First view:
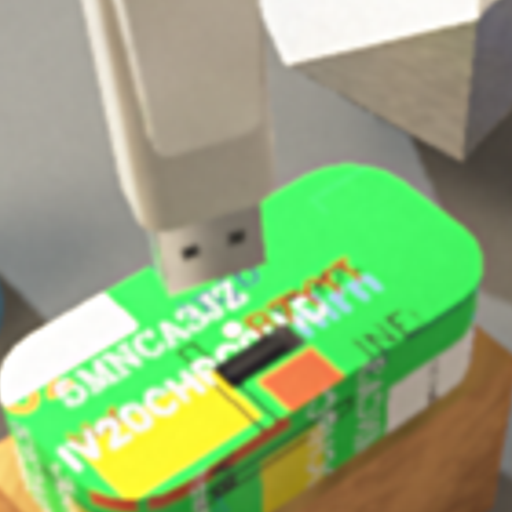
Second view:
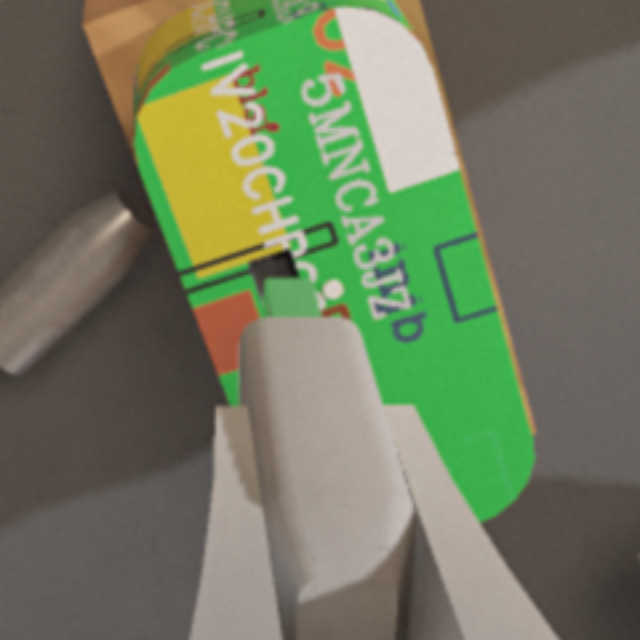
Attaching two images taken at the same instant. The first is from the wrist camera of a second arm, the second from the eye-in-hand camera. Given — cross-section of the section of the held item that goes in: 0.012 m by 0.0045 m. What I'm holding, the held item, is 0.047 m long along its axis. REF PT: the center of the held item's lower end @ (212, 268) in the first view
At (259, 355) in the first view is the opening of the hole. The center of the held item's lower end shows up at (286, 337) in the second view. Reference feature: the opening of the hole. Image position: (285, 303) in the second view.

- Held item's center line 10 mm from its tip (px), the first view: (202, 201)
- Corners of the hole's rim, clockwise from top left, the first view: (208, 368), (284, 320), (309, 342), (233, 391)
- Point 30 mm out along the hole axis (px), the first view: (250, 164)
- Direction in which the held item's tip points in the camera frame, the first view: [0.04, 0.50, 0.87]
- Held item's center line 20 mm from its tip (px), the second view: (306, 438)
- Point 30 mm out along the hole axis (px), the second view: (317, 452)
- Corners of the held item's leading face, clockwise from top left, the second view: (263, 278), (312, 277), (307, 394), (260, 394)
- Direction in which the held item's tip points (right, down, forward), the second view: [0.01, -0.45, 0.89]
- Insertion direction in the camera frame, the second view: [0.00, -0.49, 0.87]
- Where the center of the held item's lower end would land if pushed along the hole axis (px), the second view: (269, 255)
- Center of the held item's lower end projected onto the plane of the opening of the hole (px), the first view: (221, 379)

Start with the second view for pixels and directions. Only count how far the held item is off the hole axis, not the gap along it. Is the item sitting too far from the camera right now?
No

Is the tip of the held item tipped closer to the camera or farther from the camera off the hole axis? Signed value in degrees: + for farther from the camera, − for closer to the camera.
+3.2

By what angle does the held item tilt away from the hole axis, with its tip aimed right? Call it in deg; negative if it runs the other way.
+0.2

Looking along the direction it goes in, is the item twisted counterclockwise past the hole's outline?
No.

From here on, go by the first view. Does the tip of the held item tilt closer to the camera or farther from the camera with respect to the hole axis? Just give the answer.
Farther

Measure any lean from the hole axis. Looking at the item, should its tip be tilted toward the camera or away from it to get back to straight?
toward
